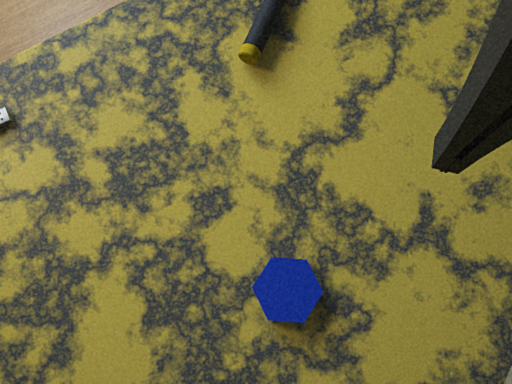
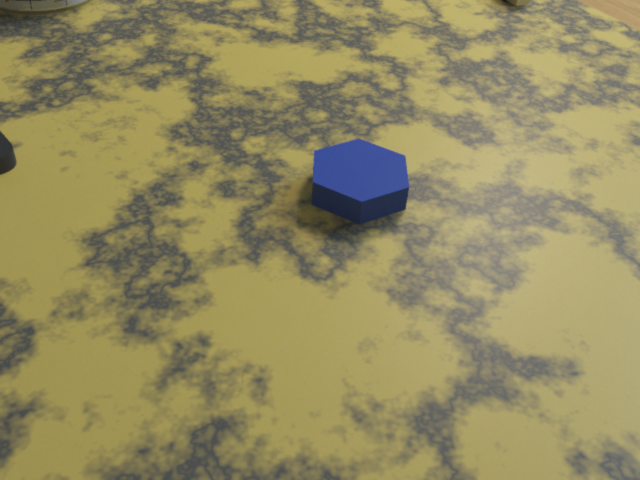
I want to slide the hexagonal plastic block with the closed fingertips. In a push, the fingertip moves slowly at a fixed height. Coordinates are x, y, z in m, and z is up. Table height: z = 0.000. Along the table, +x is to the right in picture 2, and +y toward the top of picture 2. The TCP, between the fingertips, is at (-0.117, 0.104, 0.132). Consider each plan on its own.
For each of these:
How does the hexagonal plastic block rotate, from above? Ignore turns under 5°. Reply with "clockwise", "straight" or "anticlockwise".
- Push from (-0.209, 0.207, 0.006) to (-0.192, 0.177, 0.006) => anticlockwise
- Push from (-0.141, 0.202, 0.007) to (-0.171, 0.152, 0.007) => clockwise
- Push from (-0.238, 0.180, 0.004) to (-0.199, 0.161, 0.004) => anticlockwise
